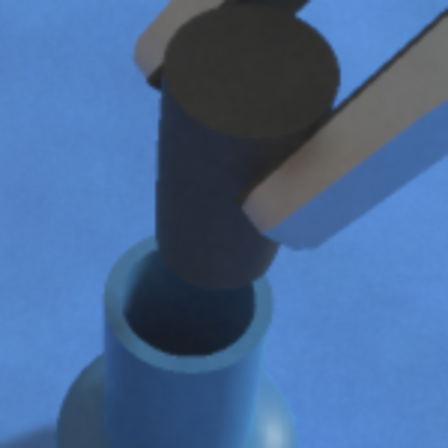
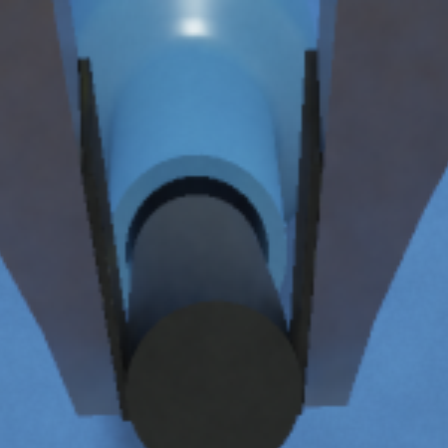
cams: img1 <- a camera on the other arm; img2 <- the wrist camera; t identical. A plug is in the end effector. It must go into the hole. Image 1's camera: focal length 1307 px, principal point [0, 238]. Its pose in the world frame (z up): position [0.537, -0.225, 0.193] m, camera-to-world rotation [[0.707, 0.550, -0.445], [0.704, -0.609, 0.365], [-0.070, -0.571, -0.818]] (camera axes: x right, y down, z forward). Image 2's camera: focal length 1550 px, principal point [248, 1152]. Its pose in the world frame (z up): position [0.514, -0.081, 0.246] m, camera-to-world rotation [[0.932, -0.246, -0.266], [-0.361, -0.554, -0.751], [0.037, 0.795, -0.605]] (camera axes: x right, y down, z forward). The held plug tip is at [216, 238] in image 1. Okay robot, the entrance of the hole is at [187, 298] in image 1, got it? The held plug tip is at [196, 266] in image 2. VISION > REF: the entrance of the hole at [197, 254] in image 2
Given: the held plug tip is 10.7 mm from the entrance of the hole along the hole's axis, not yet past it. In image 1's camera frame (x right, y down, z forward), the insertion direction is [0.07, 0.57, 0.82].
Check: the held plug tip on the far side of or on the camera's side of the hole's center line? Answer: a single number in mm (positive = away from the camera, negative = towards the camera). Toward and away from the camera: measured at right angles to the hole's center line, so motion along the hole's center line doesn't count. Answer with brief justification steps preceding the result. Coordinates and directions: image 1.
Image 1: tip at [216, 238], hole at [187, 298]
Image 2: tip at [196, 266], hole at [197, 254]
Let g be the gap along the axis, d the offset away from image 1's camera, and s the offset to the right in image 1
s ≈ 2.6 mm
In image 1 it looks 7.3 mm out along the axis: 0.54 g + 0.84 d - 0.01 s = 7.3
In image 2 it looks 1.1 mm out along the axis: 0.39 g - 0.53 d - 0.76 s = 1.1
Solving: g = 10.5 mm, d = 1.9 mm
So: 1.9
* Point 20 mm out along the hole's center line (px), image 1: [196, 201]
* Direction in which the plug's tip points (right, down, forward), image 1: [0.02, 0.55, 0.83]
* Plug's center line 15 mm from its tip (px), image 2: [205, 327]
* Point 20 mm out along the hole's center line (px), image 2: [200, 338]
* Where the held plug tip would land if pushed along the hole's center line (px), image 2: [195, 224]
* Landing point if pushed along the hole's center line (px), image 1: [210, 287]
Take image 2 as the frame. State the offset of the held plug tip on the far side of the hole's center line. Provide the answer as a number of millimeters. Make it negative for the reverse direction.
-3.3
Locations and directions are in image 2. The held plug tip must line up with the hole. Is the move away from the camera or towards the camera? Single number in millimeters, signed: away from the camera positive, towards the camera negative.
3.3
